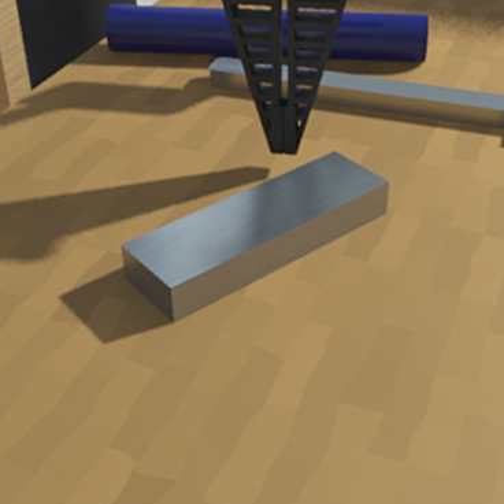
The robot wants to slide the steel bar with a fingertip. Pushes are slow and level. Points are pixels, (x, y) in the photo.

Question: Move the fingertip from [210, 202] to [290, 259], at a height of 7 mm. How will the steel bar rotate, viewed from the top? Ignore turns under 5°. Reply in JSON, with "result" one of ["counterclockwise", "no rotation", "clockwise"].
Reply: {"result": "counterclockwise"}
